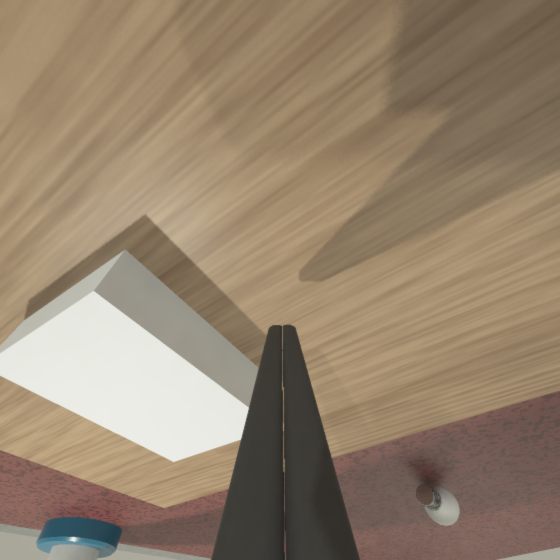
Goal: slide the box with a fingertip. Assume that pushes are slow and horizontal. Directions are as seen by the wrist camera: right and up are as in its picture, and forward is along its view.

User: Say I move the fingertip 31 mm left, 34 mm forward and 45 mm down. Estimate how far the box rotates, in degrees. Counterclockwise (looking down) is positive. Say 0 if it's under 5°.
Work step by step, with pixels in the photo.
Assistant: The push goes from (282, 328) to (224, 401).
In the photo, it goes mostly down.
The center of mass is at (154, 376). Projected to the push's height, it's at (149, 388).
The push's line passes right of the center of mass.
Pushing down, right of the center of mass, turns it clockwise.
Answer: -16

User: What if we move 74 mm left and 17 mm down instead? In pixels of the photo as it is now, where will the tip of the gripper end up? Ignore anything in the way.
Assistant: (111, 367)

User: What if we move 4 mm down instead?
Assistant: (282, 338)
